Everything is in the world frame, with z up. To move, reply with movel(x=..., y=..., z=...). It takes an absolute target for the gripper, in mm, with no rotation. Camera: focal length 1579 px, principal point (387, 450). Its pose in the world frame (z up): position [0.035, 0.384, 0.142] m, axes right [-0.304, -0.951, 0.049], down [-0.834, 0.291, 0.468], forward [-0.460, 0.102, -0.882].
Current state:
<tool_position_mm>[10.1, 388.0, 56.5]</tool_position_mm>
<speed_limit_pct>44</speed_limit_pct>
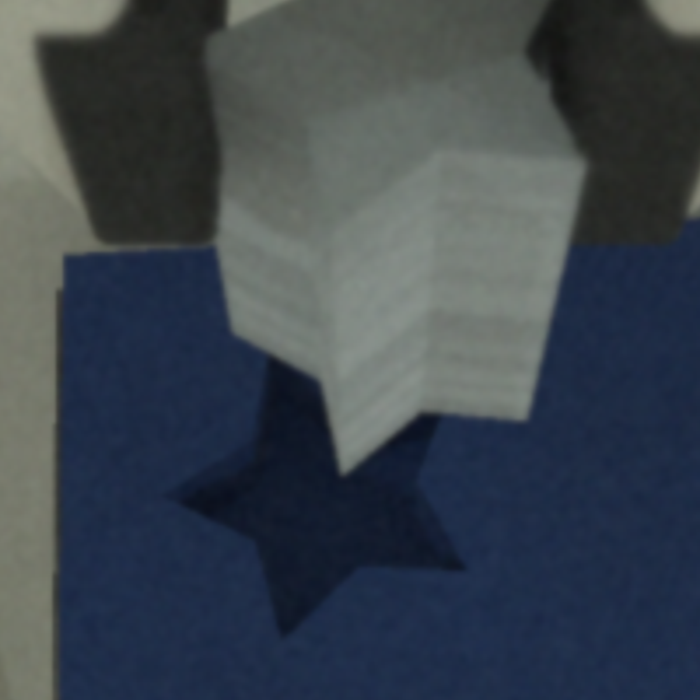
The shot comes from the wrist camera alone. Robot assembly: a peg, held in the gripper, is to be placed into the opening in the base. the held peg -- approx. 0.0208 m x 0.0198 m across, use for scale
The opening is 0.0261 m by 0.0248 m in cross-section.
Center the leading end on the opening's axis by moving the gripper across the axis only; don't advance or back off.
movel(x=10.7, y=393.6, z=57.6)

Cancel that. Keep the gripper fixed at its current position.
movel(x=10.1, y=388.0, z=56.5)
